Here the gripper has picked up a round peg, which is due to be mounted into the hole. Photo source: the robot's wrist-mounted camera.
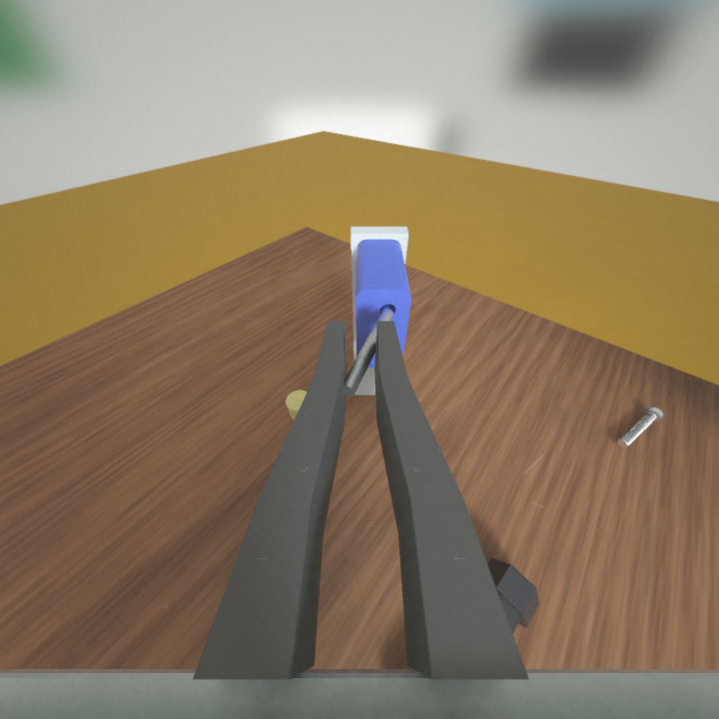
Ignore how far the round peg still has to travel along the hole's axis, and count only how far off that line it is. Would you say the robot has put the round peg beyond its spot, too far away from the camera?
No
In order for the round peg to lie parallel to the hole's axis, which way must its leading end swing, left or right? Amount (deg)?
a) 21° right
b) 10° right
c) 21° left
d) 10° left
c
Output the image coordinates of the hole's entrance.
(388, 310)
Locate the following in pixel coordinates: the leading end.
(387, 313)
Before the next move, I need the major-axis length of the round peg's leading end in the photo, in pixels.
13 px
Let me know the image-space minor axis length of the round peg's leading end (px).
10 px
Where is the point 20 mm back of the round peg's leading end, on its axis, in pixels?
(370, 347)
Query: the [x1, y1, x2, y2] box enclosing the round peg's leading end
[381, 308, 393, 318]
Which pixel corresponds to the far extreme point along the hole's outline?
(388, 316)
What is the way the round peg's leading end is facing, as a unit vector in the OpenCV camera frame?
[0.37, -0.68, 0.63]
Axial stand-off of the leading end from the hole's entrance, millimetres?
3.6 mm
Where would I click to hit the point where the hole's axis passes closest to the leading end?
(388, 316)
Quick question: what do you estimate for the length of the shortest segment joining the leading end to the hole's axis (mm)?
1.4 mm
